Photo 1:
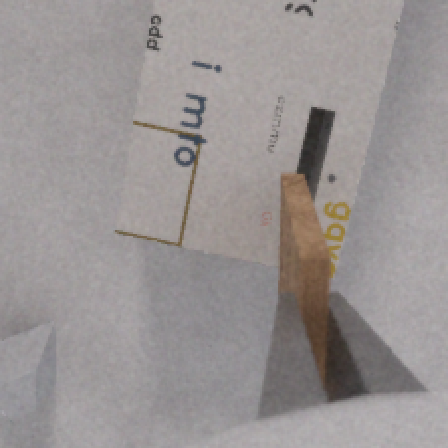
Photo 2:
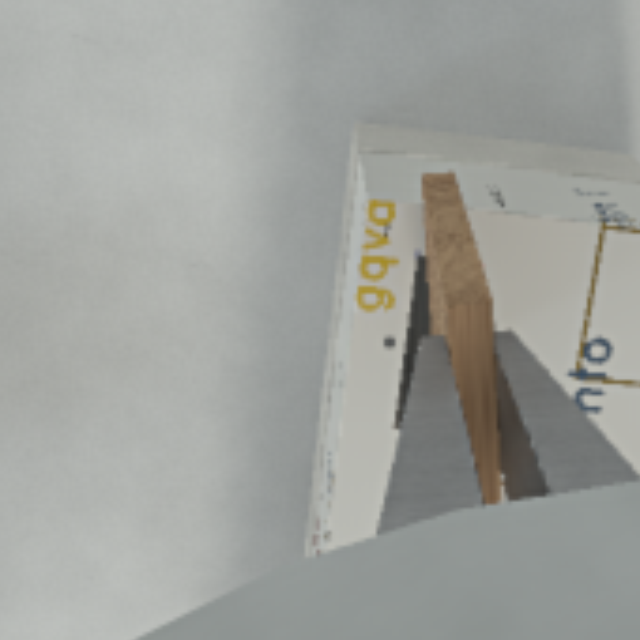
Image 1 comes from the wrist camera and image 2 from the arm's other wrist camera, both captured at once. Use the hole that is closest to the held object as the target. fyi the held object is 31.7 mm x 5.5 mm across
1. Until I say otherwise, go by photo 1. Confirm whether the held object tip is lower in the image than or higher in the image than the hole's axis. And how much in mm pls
lower, 15.2 mm

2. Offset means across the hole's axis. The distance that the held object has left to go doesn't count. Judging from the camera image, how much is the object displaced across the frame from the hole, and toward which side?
4.4 mm toward the left

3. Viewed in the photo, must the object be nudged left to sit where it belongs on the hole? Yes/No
No

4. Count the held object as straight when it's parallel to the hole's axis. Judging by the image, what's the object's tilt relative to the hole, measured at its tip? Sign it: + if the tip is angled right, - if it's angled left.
-1.6°

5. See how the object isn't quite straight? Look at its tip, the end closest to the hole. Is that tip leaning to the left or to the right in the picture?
Left

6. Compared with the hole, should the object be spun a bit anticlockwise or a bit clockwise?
clockwise

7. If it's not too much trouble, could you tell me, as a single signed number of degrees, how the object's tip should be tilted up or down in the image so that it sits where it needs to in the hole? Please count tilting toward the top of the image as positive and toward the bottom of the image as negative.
-1.7°

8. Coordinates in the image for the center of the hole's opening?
(308, 173)

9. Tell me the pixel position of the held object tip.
(290, 236)

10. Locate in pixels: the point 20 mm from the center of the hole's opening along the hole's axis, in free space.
(312, 189)

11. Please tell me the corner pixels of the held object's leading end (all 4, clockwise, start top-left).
(280, 173), (303, 173), (298, 296), (277, 296)

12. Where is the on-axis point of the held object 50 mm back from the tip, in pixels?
(304, 303)

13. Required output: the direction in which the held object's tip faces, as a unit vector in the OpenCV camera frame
[-0.01, -0.35, 0.94]

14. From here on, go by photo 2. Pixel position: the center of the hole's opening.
(422, 345)

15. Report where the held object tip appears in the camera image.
(443, 265)

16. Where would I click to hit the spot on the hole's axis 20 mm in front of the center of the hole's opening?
(432, 390)

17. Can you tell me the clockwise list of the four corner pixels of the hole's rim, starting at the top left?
(417, 254), (453, 258), (427, 431), (393, 428)

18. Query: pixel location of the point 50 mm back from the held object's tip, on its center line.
(465, 369)

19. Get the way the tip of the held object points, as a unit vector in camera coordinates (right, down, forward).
[-0.01, -0.35, 0.94]

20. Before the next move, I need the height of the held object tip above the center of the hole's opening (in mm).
3.1 mm

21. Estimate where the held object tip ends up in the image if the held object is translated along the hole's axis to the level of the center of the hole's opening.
(441, 259)

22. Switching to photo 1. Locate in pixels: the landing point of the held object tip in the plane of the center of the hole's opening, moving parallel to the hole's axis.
(289, 233)
